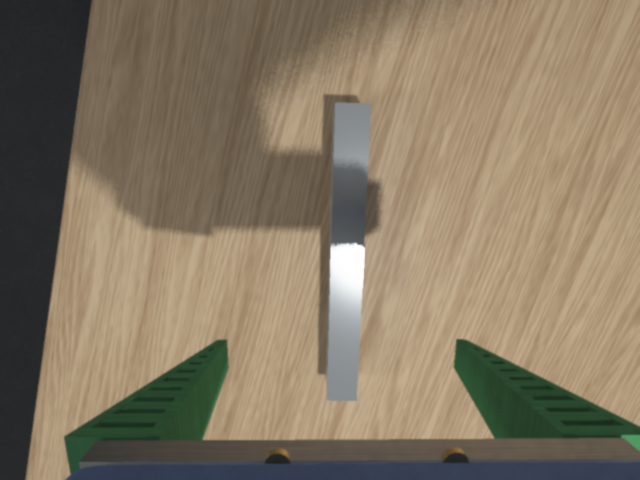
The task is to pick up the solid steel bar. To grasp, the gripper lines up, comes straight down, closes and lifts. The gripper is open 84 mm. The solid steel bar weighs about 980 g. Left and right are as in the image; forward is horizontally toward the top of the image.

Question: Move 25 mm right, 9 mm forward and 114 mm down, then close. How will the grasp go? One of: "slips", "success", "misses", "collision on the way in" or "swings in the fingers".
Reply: success

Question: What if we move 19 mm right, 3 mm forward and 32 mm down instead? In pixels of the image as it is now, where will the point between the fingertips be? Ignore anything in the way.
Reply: [377, 311]

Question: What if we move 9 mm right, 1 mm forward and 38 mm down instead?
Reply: [354, 309]

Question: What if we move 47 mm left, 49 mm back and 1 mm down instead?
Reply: [224, 462]

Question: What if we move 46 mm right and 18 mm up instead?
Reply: [491, 383]

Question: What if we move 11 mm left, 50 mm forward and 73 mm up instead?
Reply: [306, 299]

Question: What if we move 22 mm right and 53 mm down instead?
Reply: [375, 299]

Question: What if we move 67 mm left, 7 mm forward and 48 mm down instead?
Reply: [203, 290]
